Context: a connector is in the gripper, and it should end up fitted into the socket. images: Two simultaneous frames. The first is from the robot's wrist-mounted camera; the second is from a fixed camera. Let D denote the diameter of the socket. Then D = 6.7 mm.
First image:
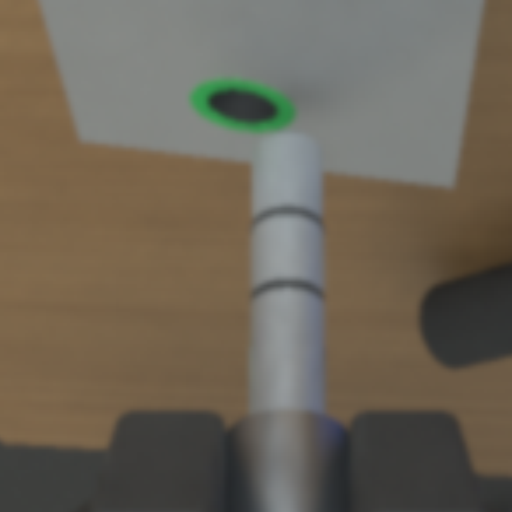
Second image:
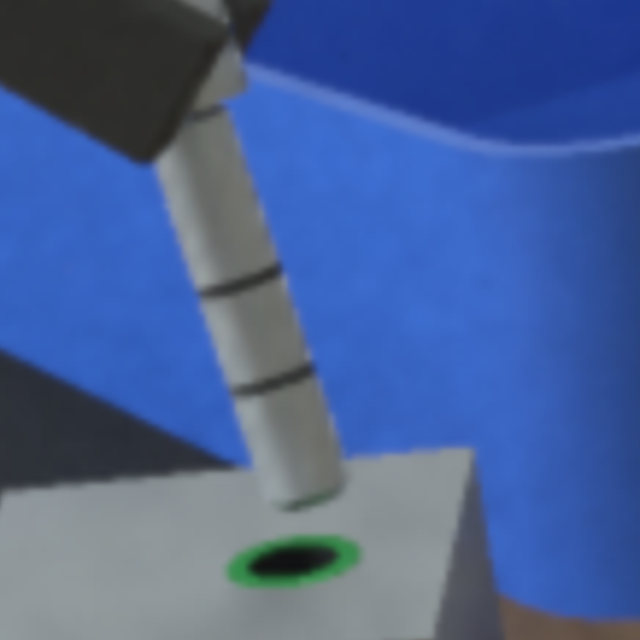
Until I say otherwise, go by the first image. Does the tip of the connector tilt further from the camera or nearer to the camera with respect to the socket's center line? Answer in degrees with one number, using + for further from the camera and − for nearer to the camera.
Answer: 11

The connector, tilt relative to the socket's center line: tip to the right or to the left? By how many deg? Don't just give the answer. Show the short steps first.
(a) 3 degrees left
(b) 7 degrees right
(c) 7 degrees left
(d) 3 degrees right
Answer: Tip at (287, 145)
30 mm back along its center line: (287, 438)
If it were straight, that would be at (234, 459)
The difference has a component of 46.6 px to the right
At about 12.06 px/mm, that's 46.6 / 12.06 = 3.9 mm
Its tail end leans asin(3.9 / 30) = 7° that way, so its tip points to the left
Answer: c

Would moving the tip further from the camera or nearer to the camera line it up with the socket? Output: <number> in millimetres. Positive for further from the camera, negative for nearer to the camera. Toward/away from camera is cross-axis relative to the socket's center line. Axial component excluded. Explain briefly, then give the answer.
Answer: The first image: tip at (287, 145), socket at (242, 106)
The second image: tip at (312, 501), socket at (293, 561)
Let g be the gap along the axis, d the offset away from the first image's camera, and s the offset to the right in the first image
s ≈ 4.6 mm
In the first image it looks 2.7 mm out along the axis: 0.89 g + 0.46 d - 0.01 s = 2.7
In the second image it looks 2.1 mm across the axis (right is positive): 0.96 d + 0.28 s = 2.1
Solving: g = 2.6 mm, d = 0.8 mm
Answer: -0.8
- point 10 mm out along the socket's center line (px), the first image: (225, 204)
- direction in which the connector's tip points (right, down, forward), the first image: [0.00, -0.83, 0.55]
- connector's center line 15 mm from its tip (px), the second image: (247, 305)
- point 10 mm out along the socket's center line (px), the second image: (271, 431)
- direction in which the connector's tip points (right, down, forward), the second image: [0.31, 0.95, 0.04]
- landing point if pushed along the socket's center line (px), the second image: (318, 536)
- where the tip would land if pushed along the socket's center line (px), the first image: (291, 119)

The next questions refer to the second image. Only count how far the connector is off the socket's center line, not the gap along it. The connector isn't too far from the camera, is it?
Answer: Yes, it is.

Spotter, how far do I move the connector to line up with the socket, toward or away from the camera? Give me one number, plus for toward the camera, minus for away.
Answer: +4.2 mm
